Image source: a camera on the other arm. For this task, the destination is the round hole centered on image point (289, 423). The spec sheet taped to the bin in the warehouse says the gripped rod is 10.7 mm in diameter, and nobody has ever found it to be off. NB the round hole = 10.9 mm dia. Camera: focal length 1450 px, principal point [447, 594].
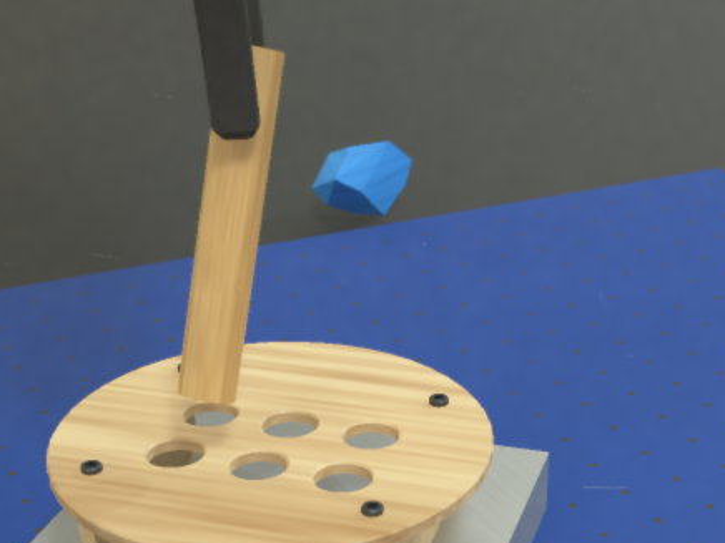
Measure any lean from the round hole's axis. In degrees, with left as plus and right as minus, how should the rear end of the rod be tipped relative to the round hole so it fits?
+13°

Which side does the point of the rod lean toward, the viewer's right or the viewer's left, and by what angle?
The viewer's left, 13°

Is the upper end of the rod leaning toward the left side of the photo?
No

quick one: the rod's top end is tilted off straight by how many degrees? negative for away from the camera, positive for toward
-16°

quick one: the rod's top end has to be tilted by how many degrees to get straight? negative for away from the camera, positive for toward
+16°

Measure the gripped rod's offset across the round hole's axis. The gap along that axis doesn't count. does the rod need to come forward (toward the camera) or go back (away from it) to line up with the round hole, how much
back, 11.3 mm

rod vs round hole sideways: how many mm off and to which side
15.1 mm, left

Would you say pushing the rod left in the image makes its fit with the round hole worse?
Yes
